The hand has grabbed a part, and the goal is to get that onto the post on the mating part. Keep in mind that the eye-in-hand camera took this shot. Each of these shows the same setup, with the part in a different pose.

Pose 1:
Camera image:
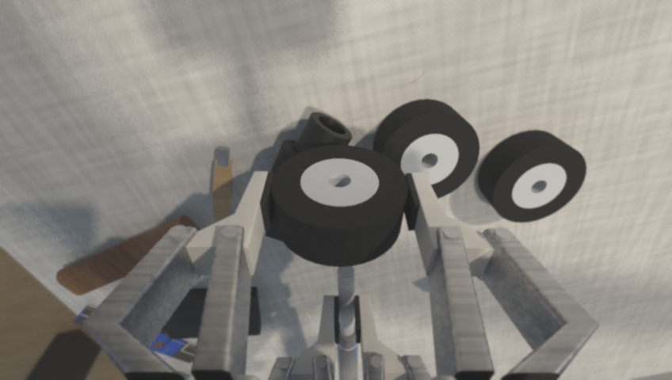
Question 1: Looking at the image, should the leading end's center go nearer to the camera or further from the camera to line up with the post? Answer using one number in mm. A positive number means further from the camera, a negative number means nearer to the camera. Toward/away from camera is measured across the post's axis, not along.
-1
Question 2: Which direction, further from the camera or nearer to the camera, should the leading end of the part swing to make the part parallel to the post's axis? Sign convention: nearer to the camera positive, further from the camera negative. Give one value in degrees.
0
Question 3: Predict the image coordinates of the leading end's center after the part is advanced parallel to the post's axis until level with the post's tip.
[340, 267]
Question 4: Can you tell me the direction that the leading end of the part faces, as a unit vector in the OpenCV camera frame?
[-0.01, 0.78, 0.63]

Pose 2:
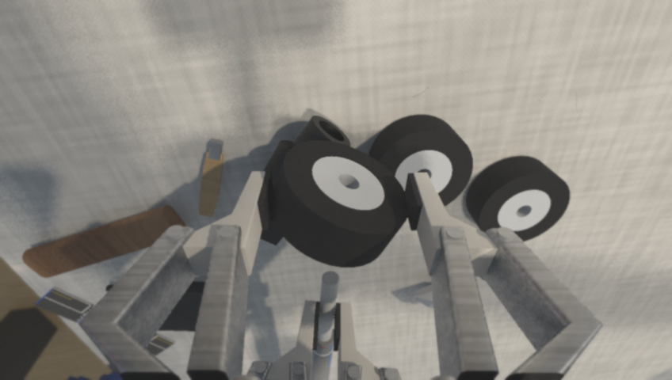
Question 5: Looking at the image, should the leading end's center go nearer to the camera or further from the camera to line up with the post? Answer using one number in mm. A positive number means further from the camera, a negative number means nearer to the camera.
-4
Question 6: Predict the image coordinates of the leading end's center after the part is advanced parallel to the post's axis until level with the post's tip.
[325, 269]
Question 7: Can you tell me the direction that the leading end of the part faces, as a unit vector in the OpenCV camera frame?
[-0.37, 0.72, 0.59]

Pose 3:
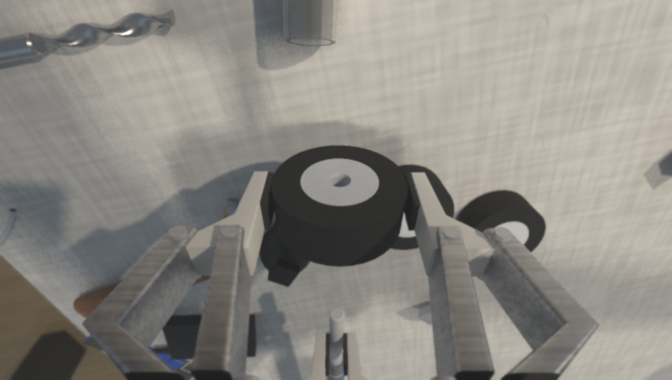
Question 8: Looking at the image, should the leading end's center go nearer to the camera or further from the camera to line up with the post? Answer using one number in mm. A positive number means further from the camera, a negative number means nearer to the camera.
0
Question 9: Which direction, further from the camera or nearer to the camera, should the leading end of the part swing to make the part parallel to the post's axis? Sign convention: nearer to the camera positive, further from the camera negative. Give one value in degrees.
0
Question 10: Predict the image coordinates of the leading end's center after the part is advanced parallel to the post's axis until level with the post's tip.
[336, 313]
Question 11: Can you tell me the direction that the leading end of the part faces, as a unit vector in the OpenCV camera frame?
[-0.01, 0.78, 0.62]

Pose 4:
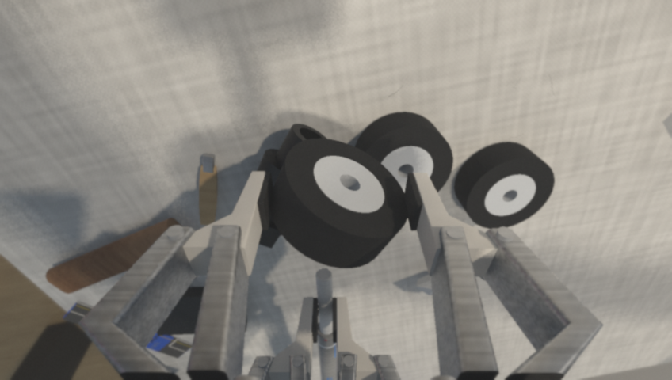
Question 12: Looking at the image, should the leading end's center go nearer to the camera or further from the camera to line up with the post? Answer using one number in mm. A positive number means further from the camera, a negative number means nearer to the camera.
+1
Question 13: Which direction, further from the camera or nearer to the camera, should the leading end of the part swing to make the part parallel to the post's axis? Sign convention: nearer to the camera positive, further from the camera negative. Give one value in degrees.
+4
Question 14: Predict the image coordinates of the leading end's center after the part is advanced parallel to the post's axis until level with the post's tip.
[331, 276]
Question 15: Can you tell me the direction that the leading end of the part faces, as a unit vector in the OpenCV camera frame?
[-0.41, 0.68, 0.61]

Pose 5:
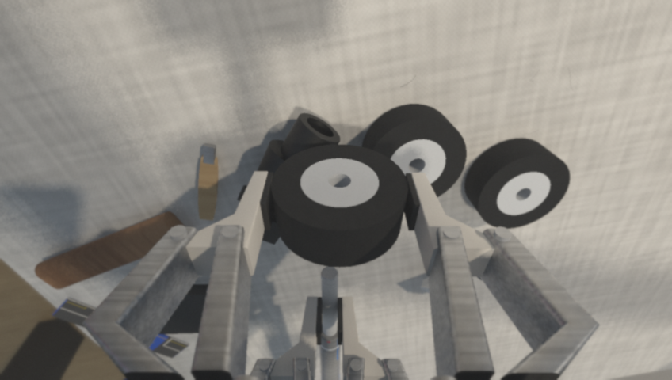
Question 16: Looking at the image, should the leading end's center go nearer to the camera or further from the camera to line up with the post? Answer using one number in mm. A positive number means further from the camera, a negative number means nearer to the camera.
-3
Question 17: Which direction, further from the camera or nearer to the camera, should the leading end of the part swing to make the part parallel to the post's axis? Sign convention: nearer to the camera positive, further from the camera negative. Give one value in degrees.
0
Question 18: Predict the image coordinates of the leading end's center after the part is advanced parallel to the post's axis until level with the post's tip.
[337, 267]
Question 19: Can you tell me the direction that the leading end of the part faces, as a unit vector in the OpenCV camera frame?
[-0.01, 0.77, 0.64]

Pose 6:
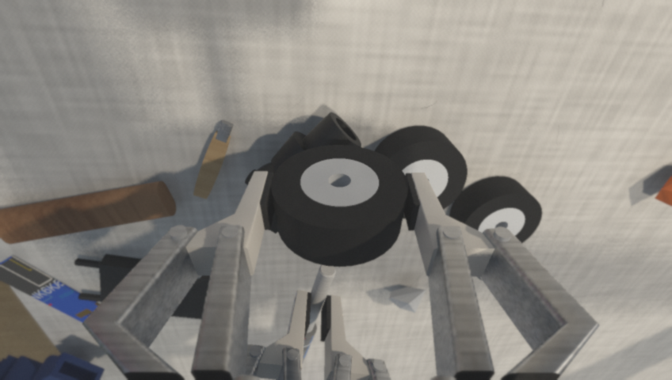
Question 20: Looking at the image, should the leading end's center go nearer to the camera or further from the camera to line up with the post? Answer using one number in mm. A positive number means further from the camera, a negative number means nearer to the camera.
+2
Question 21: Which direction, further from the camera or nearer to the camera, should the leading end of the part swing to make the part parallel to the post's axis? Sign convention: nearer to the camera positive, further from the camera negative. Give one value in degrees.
+4
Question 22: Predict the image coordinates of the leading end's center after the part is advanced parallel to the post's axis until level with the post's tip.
[320, 270]
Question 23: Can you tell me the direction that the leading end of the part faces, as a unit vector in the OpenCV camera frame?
[-0.01, 0.78, 0.63]

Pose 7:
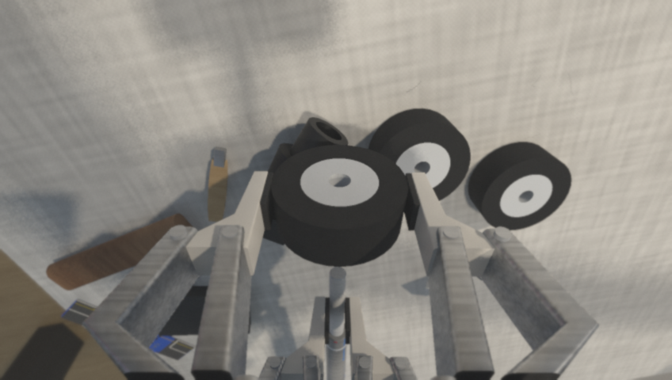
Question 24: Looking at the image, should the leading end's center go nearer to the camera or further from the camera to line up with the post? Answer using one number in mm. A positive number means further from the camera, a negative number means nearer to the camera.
0
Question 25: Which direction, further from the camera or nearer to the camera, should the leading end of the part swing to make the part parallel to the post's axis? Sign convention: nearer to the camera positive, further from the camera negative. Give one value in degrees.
0
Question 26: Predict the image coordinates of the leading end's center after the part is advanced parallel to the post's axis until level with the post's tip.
[337, 272]
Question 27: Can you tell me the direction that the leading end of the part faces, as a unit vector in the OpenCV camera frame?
[-0.01, 0.78, 0.63]

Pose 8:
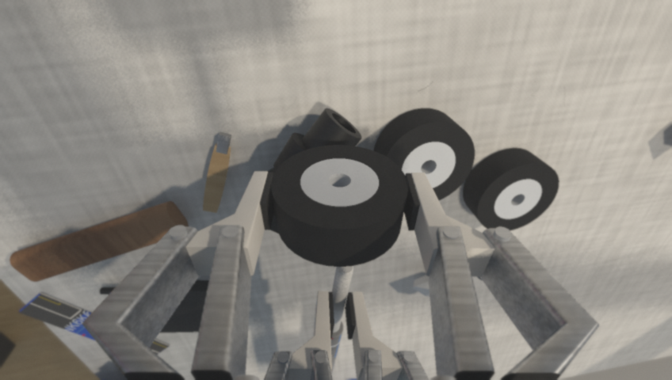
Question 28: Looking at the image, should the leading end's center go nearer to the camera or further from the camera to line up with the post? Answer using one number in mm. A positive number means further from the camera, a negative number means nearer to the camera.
+2
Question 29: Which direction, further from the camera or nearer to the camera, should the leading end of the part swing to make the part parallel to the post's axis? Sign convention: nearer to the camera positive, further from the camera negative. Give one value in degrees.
+1
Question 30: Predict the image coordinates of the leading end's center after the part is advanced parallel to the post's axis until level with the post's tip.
[330, 267]
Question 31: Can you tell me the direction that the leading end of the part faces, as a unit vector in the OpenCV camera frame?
[-0.01, 0.78, 0.63]
